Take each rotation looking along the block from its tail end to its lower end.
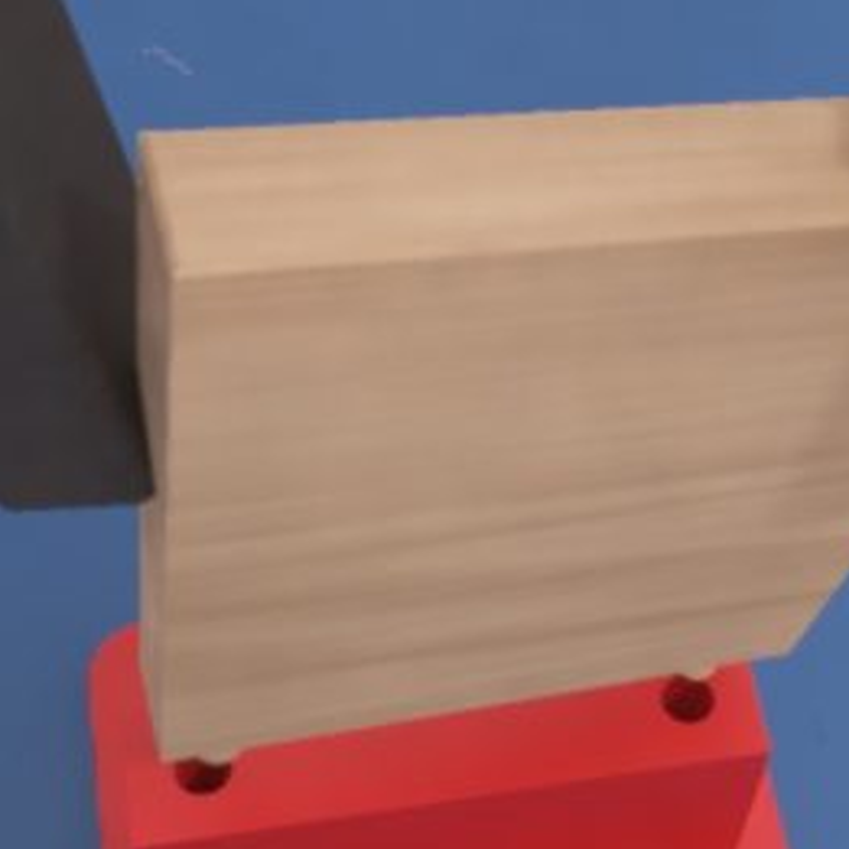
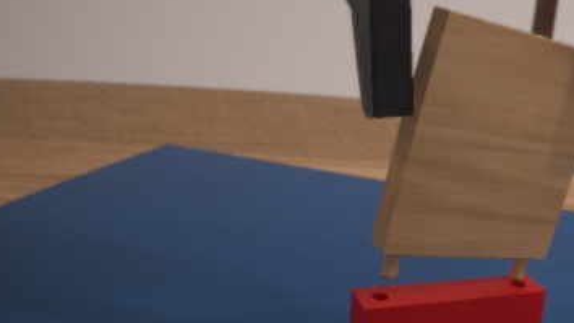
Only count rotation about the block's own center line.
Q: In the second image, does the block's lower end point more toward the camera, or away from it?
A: Away

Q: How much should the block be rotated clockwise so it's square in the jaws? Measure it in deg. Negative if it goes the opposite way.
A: 14

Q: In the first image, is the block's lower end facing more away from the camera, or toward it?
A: Away
